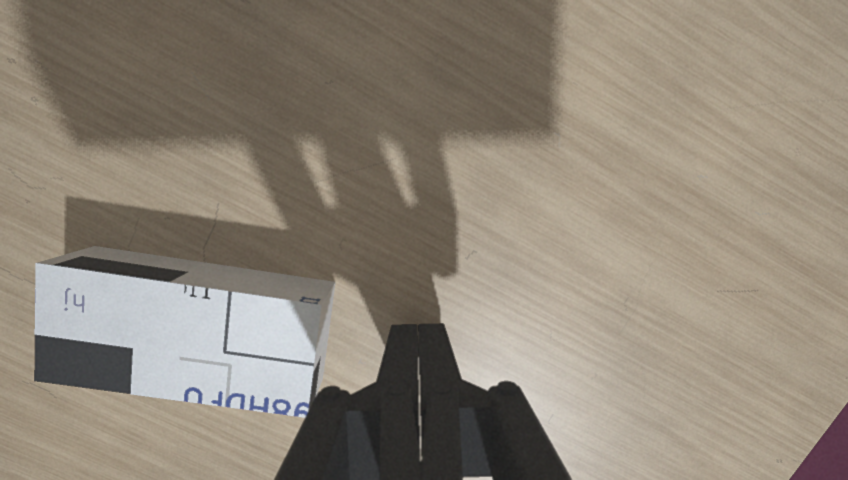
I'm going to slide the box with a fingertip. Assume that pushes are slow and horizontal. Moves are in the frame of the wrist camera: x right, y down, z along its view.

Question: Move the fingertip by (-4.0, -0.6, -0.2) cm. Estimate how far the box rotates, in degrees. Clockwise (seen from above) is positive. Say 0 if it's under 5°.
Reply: 0

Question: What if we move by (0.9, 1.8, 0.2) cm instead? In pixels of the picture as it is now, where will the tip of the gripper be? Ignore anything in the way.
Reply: (445, 400)

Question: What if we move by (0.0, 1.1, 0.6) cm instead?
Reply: (418, 376)

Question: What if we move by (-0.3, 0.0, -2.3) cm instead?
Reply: (407, 367)
